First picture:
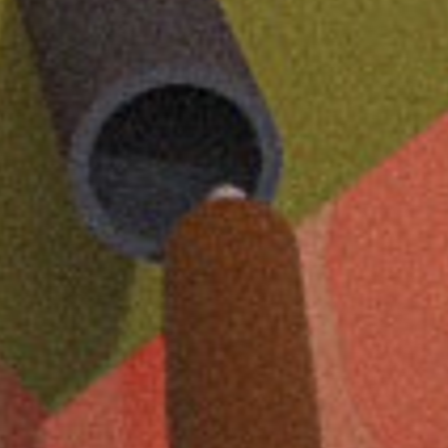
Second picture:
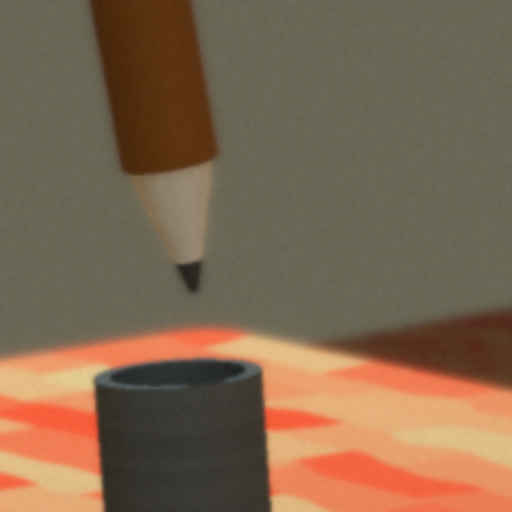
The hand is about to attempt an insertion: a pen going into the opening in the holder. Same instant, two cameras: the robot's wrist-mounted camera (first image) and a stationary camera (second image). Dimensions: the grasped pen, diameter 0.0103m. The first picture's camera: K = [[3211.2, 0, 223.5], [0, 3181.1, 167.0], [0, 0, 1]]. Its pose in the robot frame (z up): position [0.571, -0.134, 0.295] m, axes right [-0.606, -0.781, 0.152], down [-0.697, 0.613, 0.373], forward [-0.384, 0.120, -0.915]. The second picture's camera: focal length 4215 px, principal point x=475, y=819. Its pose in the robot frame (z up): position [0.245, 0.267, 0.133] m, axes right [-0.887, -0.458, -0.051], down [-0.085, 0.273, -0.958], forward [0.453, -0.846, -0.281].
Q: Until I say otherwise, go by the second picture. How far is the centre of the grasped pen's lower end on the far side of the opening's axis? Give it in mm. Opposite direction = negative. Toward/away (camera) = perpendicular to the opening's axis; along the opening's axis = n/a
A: 2.0
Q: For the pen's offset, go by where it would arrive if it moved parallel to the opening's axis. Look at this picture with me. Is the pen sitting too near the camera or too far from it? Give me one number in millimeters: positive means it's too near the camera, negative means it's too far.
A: -2.0 mm
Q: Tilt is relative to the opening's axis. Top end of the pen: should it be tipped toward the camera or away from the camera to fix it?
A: away
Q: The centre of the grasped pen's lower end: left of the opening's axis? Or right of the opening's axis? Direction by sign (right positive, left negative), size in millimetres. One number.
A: 2.3
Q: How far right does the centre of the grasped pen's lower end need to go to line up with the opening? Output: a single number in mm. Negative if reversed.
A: -2.3
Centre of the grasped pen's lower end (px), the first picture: x=225, y=187
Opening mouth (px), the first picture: x=175, y=165
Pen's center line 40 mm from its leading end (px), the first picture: x=242, y=420
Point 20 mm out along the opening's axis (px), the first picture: x=212, y=263
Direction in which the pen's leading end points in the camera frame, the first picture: [-0.03, -0.39, 0.92]
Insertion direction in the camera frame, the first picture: [-0.15, -0.37, 0.92]
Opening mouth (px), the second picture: x=177, y=373
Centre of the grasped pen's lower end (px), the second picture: x=194, y=292
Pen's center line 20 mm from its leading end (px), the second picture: x=158, y=100
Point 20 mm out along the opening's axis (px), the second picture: x=163, y=178
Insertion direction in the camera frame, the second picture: [0.05, 0.96, 0.28]
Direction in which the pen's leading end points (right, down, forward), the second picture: [0.16, 0.93, 0.34]
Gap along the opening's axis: 7.9 mm
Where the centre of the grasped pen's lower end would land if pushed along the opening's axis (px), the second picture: x=199, y=368
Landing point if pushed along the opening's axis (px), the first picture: x=210, y=150
